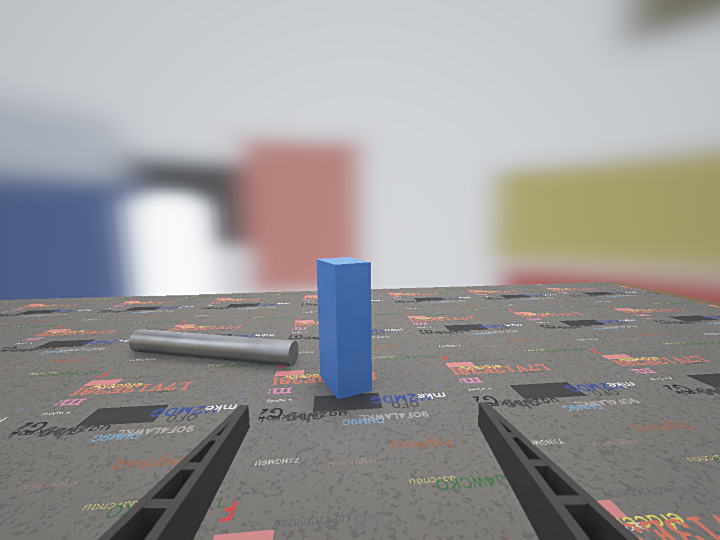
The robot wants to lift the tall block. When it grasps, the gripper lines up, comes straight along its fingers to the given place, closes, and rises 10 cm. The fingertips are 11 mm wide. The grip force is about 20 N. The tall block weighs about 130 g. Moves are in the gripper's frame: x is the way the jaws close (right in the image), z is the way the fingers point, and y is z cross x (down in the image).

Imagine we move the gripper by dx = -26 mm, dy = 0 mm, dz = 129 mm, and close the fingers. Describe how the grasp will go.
It's held firmly, and lifts cleanly.

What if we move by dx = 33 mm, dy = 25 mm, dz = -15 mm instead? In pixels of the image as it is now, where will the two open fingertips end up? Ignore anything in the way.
[321, 494] and [571, 492]
